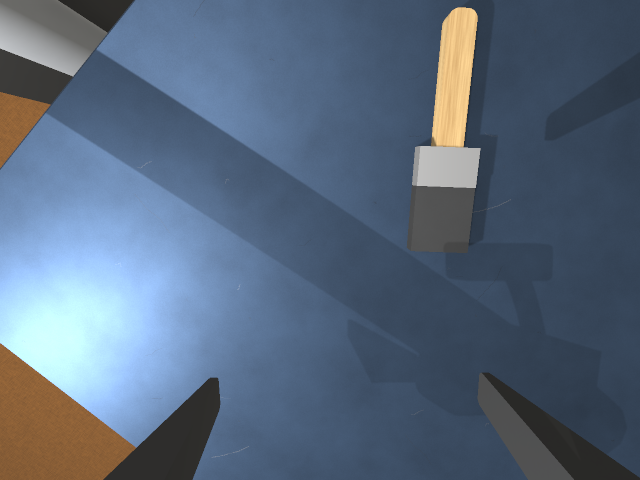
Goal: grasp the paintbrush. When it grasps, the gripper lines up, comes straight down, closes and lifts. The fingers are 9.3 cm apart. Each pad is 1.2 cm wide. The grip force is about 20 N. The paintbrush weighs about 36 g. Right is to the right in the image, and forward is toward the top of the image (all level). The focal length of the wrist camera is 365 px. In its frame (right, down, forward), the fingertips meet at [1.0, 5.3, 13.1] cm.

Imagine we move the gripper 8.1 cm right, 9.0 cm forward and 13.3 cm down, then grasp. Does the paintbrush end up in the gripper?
Yes

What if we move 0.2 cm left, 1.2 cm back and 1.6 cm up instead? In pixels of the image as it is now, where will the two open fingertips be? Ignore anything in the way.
[202, 454] and [492, 448]

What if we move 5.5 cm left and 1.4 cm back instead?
[71, 425] and [326, 420]
